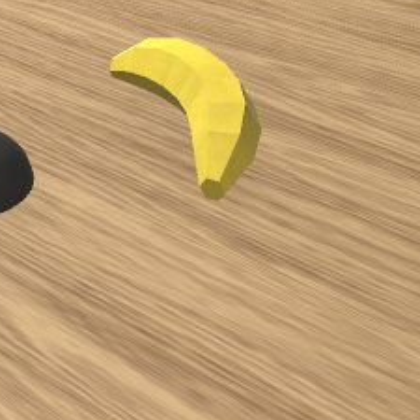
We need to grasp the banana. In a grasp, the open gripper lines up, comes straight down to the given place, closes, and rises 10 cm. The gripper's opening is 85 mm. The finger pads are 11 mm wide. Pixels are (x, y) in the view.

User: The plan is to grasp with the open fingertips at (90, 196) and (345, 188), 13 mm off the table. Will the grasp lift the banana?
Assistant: No.
